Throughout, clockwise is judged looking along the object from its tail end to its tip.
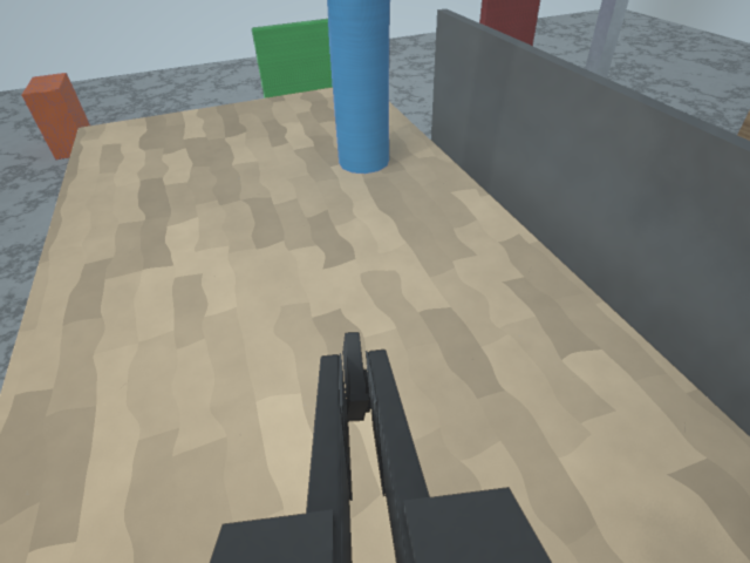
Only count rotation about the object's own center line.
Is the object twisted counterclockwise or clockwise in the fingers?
clockwise
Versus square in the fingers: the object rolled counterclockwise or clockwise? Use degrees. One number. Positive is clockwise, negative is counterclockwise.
+8
